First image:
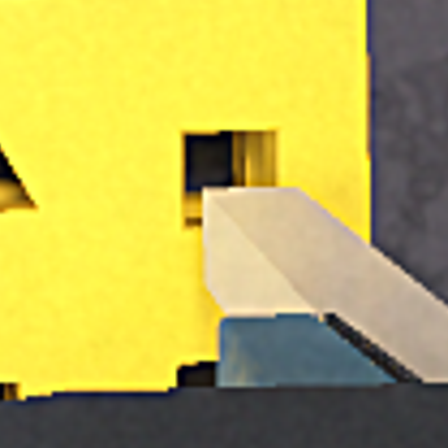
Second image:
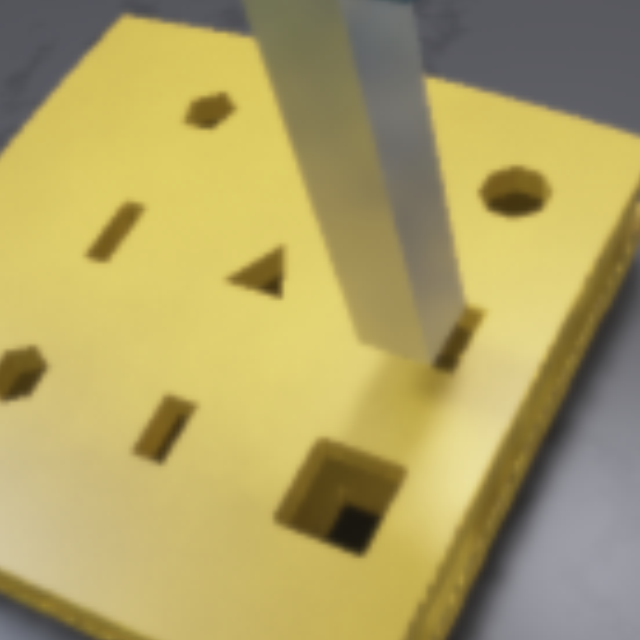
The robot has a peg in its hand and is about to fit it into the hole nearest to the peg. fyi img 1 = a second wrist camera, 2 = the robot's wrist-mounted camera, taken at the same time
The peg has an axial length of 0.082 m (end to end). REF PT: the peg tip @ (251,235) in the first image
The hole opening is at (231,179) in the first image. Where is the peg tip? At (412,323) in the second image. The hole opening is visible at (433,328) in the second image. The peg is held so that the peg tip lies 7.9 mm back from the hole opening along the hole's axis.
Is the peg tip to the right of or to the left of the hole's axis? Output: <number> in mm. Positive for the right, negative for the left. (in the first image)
0.2
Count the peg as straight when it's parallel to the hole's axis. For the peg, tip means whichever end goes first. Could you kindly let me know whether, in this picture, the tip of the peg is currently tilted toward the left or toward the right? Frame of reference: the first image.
The tip is tilted toward the right.
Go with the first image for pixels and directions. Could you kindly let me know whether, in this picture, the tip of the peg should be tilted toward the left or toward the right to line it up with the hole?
The tip should be tilted toward the left.
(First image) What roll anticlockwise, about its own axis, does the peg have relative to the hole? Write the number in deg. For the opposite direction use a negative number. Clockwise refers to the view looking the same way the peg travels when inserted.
-0.1
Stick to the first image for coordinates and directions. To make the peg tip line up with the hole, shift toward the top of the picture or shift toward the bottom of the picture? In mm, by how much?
up, 4.9 mm
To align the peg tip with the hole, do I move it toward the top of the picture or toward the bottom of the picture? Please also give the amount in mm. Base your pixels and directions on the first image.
up, 4.9 mm
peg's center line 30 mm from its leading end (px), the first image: (317,306)
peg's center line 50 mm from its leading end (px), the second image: (336,28)
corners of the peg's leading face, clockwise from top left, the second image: (395,283), (466,304), (431,366), (358,343)
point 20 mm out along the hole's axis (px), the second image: (420,238)
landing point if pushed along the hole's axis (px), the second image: (418,356)
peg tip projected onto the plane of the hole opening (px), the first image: (233,221)
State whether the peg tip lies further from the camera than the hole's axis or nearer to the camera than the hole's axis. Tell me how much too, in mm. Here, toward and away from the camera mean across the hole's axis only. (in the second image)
nearer, 4.1 mm
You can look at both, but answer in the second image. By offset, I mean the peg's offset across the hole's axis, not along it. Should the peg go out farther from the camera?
Yes
